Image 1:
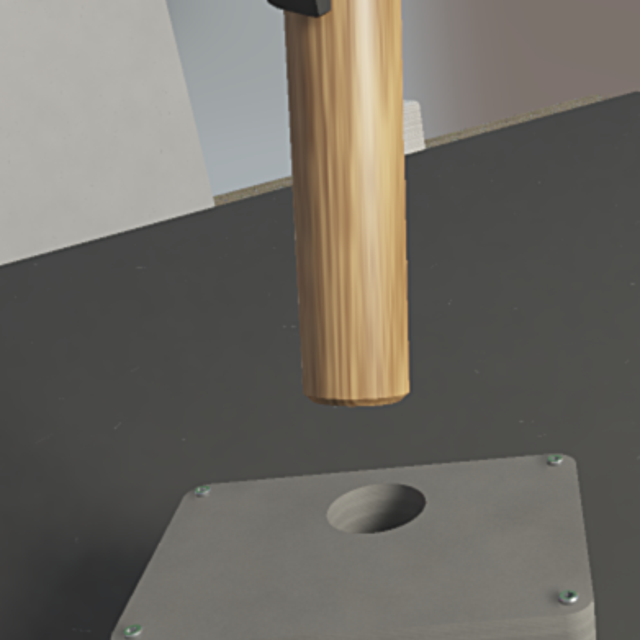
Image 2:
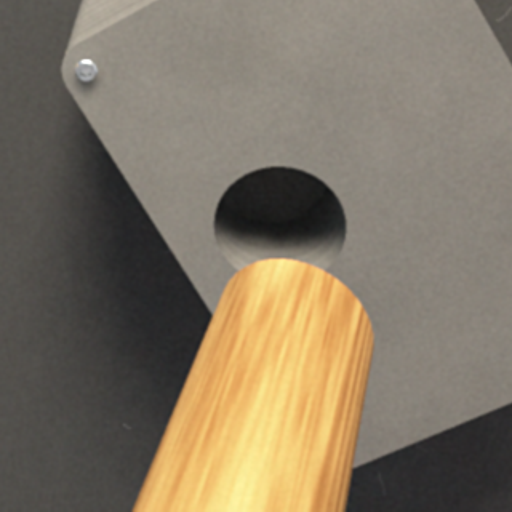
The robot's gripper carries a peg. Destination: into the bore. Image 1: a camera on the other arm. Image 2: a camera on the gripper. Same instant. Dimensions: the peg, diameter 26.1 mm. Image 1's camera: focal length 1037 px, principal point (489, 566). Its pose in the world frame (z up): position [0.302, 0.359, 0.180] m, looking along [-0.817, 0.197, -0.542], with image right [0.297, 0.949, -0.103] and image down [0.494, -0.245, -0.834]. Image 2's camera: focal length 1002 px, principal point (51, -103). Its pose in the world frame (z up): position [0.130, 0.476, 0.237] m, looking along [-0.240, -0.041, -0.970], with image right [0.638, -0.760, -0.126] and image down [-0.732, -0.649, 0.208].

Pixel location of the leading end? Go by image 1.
(356, 399)
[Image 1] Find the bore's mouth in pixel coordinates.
(376, 507)
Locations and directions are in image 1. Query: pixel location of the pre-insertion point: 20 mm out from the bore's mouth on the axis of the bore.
(363, 439)
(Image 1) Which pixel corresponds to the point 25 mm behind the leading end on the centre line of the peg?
(352, 295)
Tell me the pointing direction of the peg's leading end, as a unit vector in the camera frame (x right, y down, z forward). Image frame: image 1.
[0.00, 0.95, 0.30]
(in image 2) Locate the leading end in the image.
(296, 320)
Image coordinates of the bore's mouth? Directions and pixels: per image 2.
(279, 226)
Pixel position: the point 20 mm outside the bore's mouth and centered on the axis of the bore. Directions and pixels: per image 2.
(289, 283)
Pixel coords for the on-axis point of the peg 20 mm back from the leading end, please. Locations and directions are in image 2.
(273, 400)
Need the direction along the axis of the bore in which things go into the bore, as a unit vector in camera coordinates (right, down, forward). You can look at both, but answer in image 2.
[0.13, -0.21, 0.97]
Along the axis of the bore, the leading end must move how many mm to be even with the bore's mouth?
31 mm
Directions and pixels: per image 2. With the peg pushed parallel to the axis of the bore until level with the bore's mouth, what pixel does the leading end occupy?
(279, 225)
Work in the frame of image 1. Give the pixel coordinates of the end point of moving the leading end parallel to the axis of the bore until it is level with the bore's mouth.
(376, 507)
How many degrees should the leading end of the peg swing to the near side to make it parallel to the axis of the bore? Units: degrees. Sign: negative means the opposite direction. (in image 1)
-14
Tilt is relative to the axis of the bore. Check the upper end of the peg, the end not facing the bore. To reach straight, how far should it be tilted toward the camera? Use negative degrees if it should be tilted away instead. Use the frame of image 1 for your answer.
14°
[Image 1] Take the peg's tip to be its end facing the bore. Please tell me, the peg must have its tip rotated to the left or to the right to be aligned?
To the right.
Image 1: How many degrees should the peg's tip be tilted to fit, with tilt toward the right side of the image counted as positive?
9°
